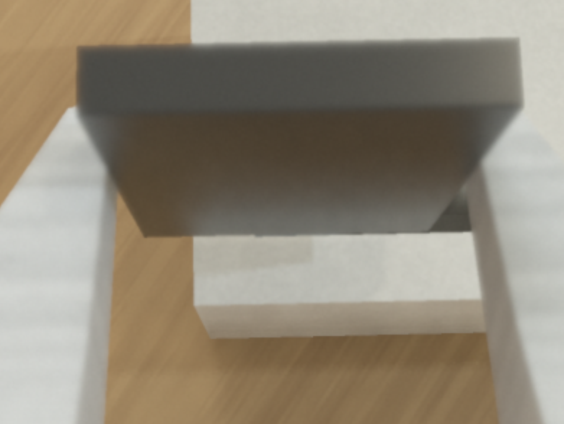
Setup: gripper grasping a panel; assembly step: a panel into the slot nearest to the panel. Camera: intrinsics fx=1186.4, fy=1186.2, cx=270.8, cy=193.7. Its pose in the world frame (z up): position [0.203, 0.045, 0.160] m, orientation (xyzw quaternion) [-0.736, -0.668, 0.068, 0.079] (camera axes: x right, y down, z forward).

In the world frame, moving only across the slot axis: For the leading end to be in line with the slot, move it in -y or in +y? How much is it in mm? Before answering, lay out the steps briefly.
Move right ≈ 12.2 mm, along [0.10, 1.00, 0.00]
Move down in the image ≈ -2.6 mm, along [1.00, -0.10, 0.00]
y: 12.2 × 1.0 + -2.6 × -0.1 = 12.5 mm
So: +y, 12.5 mm
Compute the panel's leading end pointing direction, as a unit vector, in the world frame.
[0.00, 0.00, -1.00]
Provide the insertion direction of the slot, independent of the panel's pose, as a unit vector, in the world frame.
[0.00, 0.00, -1.00]
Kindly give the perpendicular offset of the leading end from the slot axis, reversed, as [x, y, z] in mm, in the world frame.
[-1.4, 12.4, 0.0]
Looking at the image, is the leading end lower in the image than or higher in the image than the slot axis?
Lower
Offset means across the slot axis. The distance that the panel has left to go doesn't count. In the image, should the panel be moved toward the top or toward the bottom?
Top
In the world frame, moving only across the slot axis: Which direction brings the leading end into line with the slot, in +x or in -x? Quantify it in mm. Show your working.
Move right ≈ 12.2 mm, along [0.10, 1.00, 0.00]
Move down in the image ≈ -2.6 mm, along [1.00, -0.10, 0.00]
x: 12.2 × 0.1 + -2.6 × 1.0 = -1.4 mm
So: -x, 1.4 mm
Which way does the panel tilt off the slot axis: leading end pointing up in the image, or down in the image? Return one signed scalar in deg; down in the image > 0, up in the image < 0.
0
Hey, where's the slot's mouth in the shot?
[386, 209]
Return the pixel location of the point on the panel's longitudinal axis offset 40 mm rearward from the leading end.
[296, 109]
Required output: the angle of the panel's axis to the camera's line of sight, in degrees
11°
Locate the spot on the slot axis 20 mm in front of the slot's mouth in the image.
[406, 171]
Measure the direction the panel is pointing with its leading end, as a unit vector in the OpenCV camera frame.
[-0.01, 0.21, 0.98]
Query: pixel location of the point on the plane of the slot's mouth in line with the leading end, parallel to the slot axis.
[283, 230]
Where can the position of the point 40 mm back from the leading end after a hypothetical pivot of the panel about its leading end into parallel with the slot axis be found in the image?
[294, 109]
